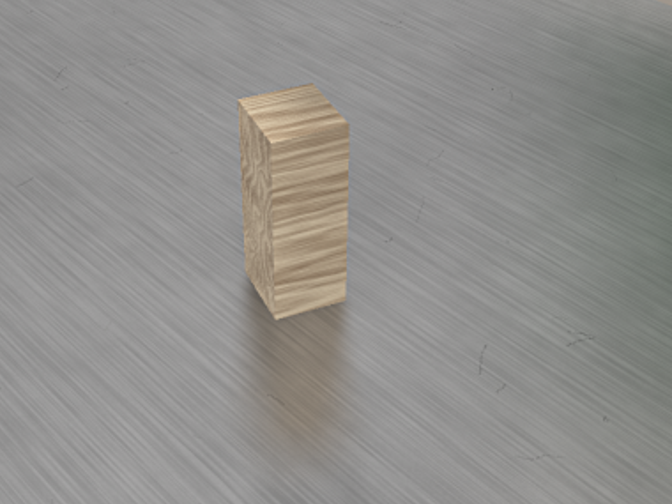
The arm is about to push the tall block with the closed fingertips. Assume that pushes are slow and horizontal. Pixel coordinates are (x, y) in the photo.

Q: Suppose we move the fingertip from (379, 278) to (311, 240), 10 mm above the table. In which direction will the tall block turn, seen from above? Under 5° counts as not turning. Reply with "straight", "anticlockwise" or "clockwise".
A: anticlockwise
